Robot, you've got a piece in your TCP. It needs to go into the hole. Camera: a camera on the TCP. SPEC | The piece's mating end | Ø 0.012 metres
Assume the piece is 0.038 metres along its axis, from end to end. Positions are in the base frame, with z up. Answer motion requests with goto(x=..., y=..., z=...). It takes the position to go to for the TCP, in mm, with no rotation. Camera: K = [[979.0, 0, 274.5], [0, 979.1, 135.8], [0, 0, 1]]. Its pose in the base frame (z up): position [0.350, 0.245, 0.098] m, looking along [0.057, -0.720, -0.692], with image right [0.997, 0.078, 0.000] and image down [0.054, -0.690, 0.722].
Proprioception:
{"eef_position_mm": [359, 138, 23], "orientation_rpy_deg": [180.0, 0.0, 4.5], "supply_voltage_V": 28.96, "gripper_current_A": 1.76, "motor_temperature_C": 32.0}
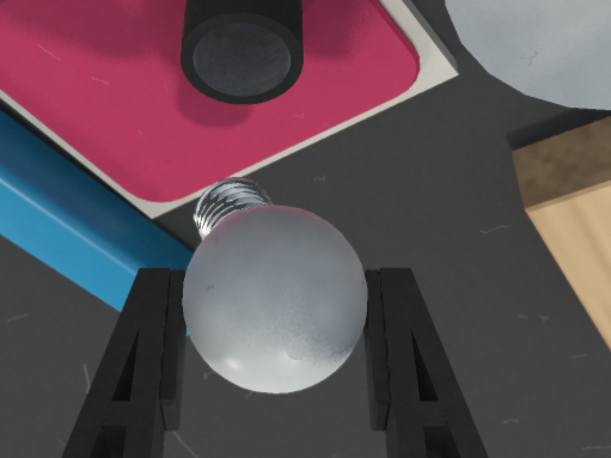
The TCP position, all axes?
[359, 138, 23]
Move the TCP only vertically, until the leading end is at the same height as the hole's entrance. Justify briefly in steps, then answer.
Now at [359, 138, 23]
Move by [0, 0, -4]
x: 359 + 0 = 359
y: 138 + 0 = 138
z: 23 - 4 = 19
=> goto(x=359, y=138, z=19)
